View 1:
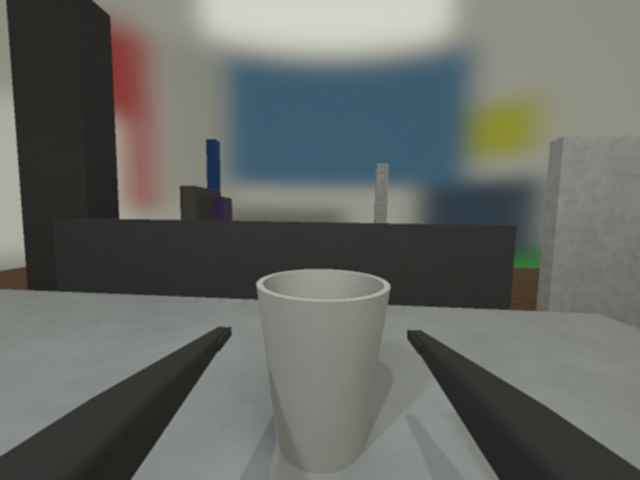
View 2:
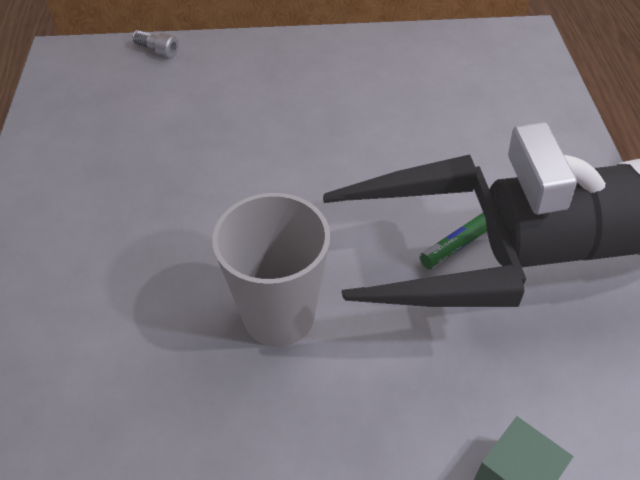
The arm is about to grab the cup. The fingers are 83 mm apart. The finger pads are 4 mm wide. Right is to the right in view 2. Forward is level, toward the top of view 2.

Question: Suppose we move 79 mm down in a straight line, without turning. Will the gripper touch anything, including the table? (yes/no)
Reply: yes
